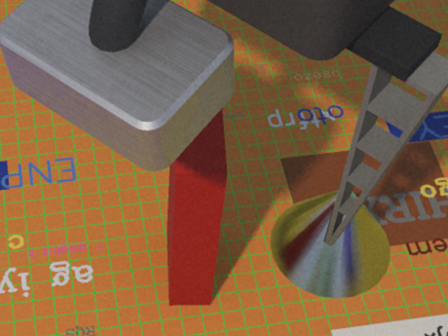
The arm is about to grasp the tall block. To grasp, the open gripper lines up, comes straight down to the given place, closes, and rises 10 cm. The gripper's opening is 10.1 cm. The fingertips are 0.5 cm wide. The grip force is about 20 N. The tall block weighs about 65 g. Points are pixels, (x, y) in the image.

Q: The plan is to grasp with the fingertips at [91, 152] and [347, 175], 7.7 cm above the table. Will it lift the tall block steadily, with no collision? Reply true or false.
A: true
